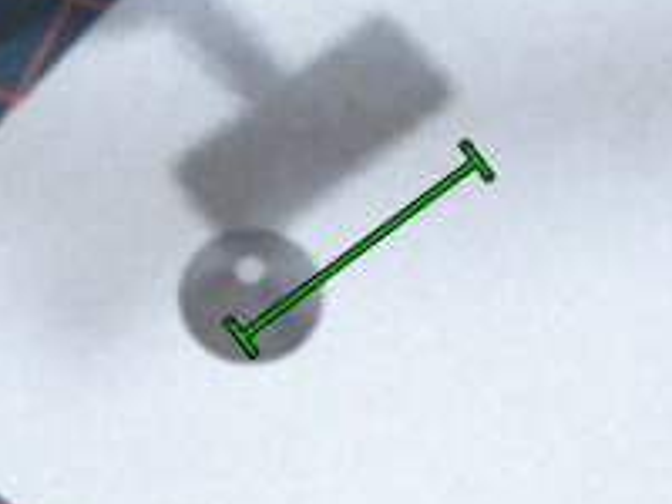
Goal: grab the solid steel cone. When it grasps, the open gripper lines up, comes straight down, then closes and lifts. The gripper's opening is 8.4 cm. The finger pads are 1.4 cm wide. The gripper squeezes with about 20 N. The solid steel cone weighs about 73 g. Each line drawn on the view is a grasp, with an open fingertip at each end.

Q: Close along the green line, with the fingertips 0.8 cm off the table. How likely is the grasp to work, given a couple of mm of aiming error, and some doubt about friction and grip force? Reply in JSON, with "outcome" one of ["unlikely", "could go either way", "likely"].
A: {"outcome": "unlikely"}
